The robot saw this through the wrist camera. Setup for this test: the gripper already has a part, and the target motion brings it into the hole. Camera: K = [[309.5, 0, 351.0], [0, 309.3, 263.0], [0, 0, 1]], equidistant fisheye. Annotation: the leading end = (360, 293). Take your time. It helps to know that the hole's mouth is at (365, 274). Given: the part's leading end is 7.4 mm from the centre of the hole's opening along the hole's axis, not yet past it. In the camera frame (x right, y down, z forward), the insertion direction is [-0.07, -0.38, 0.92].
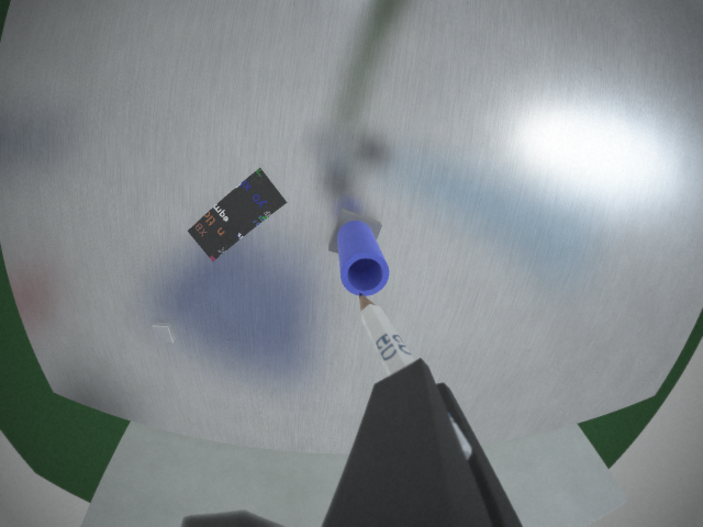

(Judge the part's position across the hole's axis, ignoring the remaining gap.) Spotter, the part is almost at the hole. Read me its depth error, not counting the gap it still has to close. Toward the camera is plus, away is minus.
-5.9 mm
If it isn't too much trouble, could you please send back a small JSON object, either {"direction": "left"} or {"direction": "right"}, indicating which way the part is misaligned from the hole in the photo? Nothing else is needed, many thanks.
{"direction": "left"}
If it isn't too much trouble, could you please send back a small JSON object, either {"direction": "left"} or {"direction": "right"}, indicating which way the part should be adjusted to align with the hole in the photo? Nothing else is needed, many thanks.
{"direction": "right"}
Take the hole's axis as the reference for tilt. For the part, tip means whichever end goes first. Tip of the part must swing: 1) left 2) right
2
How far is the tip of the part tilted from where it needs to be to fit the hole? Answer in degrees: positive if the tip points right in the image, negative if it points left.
-8°
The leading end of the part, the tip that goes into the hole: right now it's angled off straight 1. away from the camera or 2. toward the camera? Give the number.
1
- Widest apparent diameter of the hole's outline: 36 px
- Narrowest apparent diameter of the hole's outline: 32 px
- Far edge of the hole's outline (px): (368, 290)
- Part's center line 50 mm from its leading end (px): (390, 348)
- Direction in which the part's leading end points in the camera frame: [-0.19, -0.30, 0.94]
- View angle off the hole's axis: 25°
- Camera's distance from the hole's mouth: 15.6 cm
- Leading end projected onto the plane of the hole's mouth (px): (358, 287)
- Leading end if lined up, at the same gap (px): (366, 281)
